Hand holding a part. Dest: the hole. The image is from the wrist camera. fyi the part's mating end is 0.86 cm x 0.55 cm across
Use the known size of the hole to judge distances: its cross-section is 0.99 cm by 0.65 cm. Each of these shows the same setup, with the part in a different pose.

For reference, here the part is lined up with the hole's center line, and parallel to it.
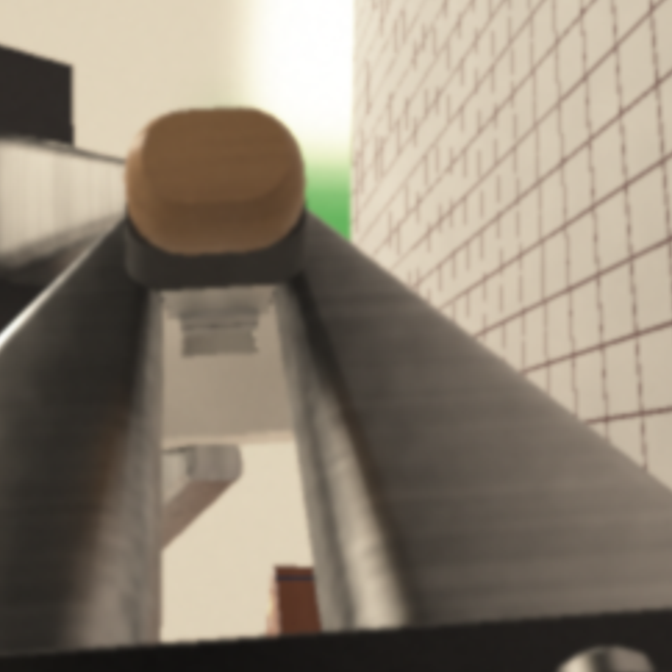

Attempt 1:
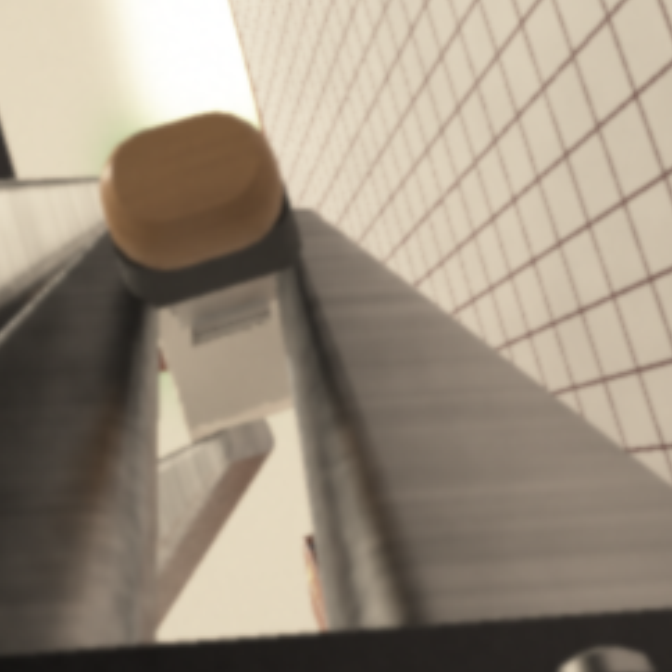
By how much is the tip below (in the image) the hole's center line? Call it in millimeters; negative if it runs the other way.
3
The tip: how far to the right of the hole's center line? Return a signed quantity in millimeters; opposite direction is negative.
1
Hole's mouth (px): (221, 311)

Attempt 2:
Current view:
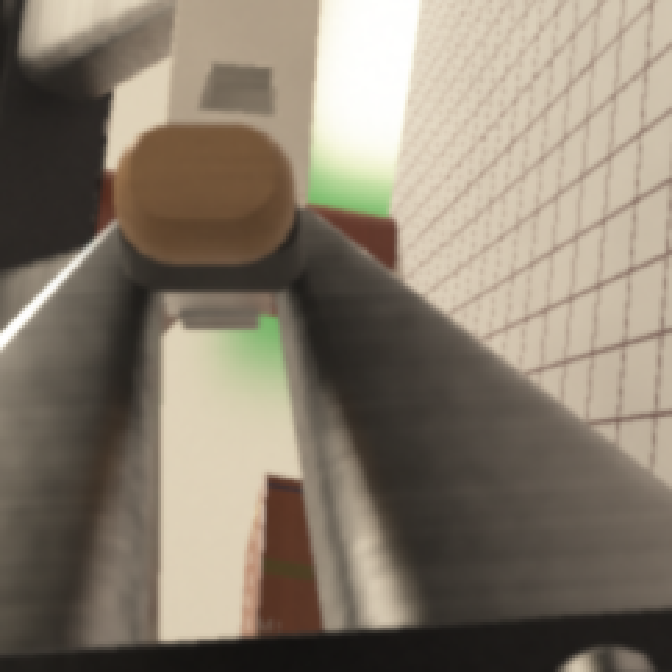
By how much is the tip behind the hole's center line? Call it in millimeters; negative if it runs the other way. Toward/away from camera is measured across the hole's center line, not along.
-28
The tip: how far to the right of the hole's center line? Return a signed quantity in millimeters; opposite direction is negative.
-2
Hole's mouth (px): (240, 88)

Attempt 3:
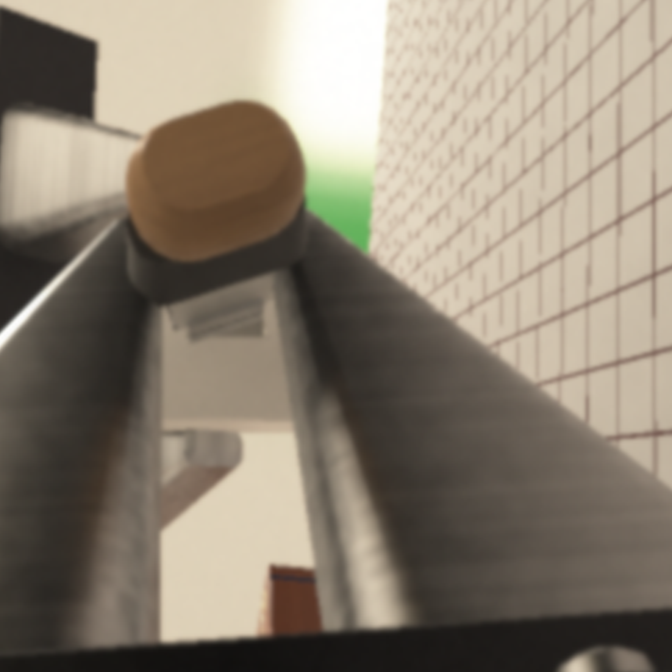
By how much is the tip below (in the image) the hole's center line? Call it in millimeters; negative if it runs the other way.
2
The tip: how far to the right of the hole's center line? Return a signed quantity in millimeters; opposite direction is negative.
-1
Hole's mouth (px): (226, 310)

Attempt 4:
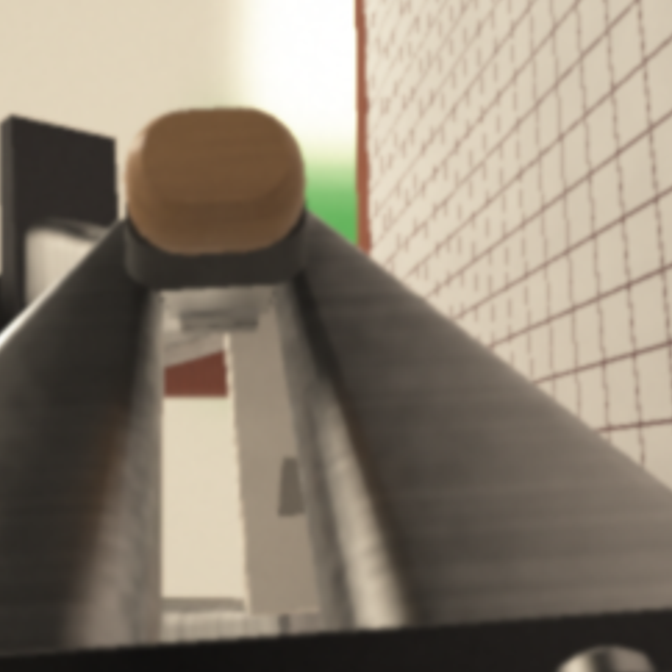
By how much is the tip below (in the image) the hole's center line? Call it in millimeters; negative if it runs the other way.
-20
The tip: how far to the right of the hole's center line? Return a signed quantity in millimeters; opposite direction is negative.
-11
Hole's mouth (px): (318, 483)

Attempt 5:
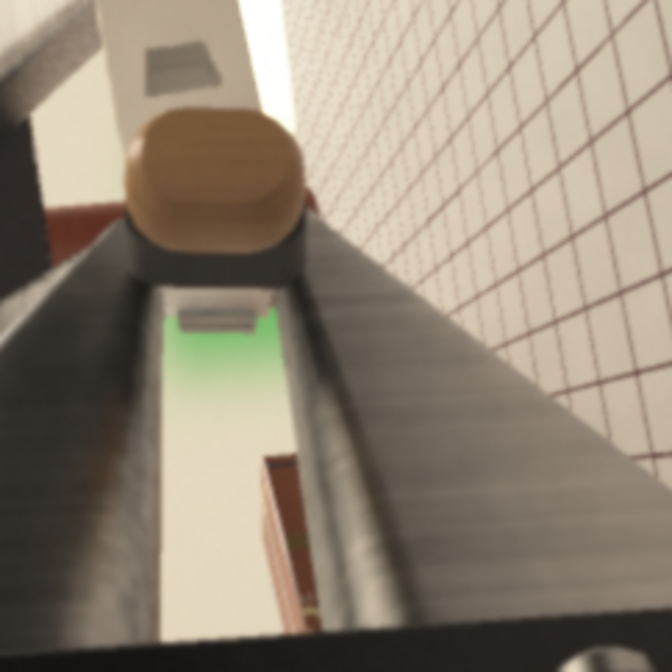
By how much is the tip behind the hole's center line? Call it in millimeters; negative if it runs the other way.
-31
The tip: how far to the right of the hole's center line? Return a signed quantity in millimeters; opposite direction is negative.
4
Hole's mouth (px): (179, 67)

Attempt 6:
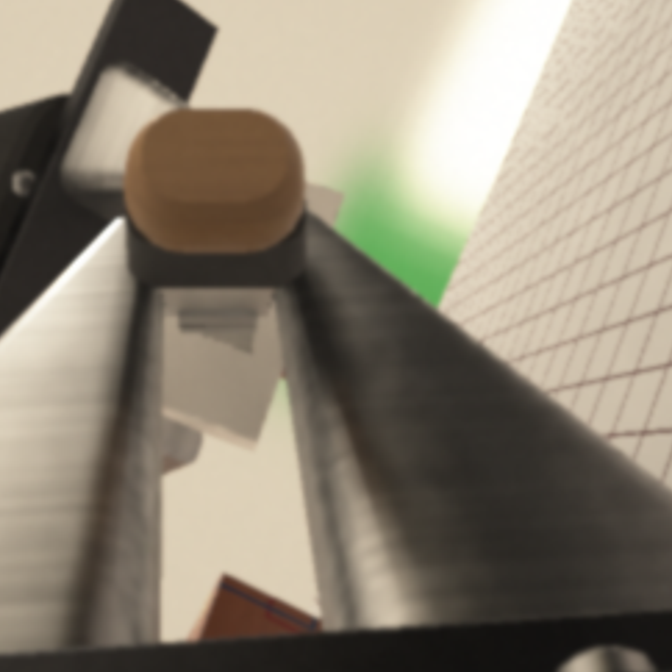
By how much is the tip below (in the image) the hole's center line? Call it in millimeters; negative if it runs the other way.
2
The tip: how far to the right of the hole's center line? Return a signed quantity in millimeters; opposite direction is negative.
-1
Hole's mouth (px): (223, 315)

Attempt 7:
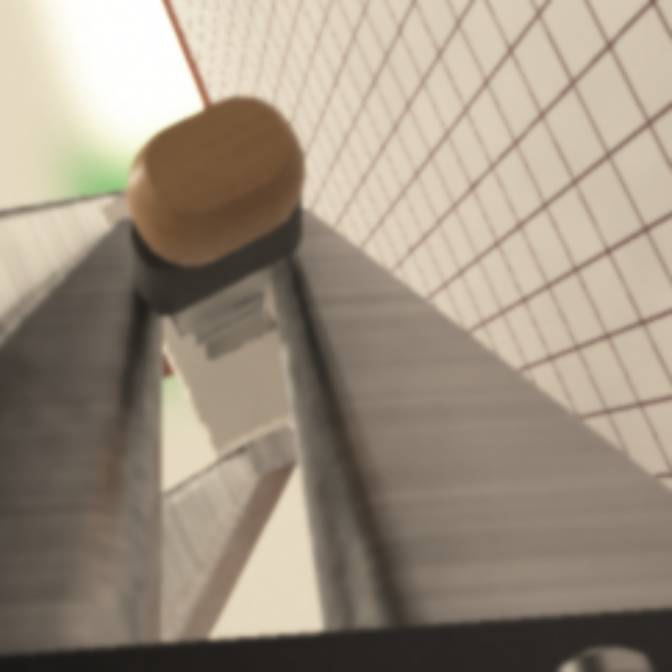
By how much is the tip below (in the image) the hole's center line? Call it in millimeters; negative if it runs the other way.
0
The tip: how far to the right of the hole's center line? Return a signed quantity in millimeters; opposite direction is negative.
-2
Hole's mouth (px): (233, 321)
